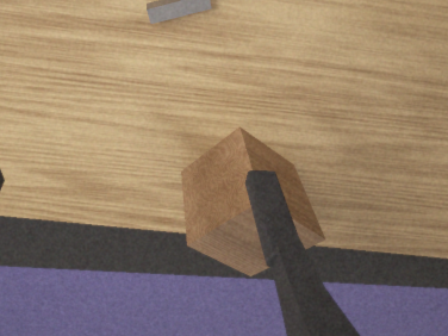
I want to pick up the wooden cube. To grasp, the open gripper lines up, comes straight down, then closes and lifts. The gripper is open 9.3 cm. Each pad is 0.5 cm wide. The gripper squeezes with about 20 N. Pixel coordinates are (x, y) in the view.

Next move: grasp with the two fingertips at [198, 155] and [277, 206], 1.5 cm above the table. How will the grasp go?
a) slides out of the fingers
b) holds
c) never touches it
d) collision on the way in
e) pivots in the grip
b
